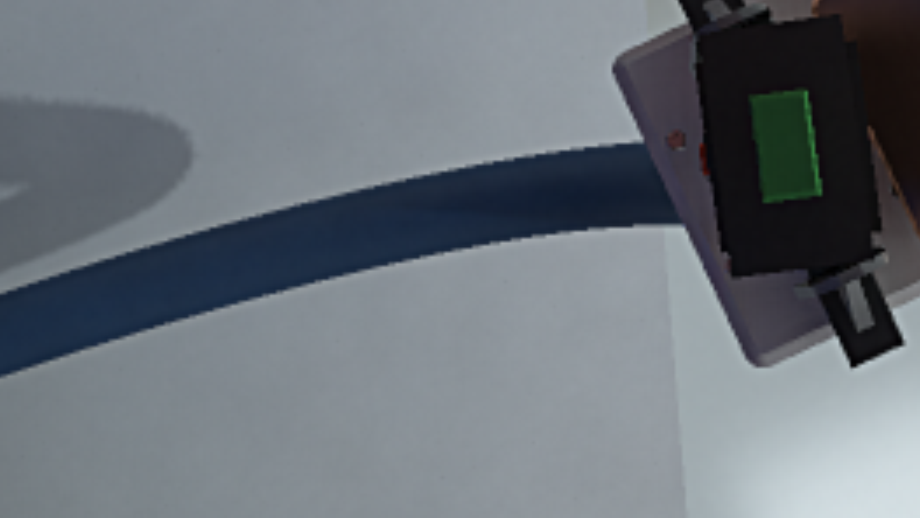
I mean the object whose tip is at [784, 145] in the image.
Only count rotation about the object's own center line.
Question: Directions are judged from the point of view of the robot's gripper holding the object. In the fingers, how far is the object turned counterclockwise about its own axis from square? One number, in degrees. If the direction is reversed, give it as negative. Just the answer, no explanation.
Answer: 17.5
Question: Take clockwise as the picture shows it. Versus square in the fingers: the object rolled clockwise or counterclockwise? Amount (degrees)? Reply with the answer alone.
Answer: clockwise, 17.5 deg
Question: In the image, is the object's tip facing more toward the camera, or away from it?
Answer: toward
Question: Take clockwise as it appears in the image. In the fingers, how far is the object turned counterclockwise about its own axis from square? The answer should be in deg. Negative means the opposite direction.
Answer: -17.5
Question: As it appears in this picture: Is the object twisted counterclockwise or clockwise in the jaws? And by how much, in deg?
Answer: clockwise, 17.5 deg
